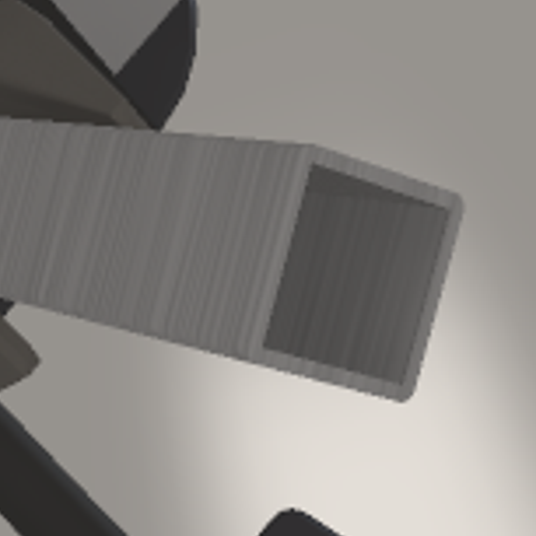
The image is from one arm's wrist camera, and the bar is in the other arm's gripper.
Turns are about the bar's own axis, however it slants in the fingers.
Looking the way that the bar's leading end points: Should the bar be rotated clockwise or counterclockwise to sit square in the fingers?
counterclockwise

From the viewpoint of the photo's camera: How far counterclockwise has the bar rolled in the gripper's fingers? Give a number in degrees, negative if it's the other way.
29

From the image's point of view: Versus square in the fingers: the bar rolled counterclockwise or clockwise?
counterclockwise

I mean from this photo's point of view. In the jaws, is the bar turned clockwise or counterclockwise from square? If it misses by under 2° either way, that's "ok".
counterclockwise
